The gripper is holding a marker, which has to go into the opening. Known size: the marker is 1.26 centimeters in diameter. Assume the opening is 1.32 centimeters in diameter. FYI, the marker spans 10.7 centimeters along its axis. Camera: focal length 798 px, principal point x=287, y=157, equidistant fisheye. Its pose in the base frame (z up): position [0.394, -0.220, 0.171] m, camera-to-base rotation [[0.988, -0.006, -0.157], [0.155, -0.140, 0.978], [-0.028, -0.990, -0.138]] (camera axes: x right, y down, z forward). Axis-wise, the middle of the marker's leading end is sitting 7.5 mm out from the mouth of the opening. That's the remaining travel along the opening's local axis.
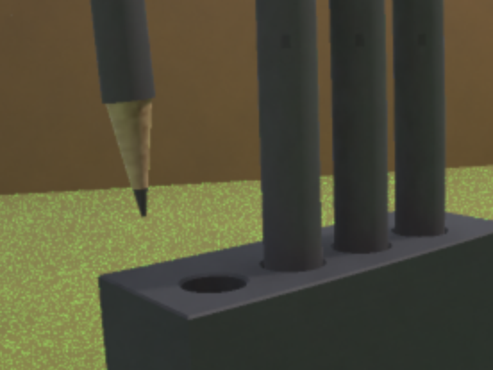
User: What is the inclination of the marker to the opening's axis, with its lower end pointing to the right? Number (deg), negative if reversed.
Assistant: 4
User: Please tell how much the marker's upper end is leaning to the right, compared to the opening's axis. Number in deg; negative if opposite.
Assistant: -4
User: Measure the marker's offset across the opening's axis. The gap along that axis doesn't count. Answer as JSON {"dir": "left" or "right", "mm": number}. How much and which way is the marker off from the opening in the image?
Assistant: {"dir": "left", "mm": 14.2}
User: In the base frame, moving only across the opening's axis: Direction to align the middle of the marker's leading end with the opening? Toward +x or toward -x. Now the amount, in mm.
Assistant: 23.2 mm +x
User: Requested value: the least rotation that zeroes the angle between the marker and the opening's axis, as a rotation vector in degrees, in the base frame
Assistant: [-1, 4, 0]
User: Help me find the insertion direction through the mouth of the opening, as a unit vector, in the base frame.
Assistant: [0.00, 0.00, -1.00]
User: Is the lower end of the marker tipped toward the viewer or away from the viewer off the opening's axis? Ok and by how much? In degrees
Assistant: 0°
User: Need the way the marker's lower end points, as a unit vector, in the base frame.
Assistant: [0.07, 0.02, -1.00]
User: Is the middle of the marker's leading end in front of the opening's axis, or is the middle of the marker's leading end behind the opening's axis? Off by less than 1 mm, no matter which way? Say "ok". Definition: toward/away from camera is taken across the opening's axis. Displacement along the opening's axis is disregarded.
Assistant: Behind
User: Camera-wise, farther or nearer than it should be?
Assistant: Farther
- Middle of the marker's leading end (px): x=144, y=216
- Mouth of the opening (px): x=213, y=282
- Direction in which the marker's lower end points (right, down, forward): [0.10, 0.98, 0.15]
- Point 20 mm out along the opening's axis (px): x=208, y=183
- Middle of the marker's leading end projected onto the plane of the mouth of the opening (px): x=146, y=247
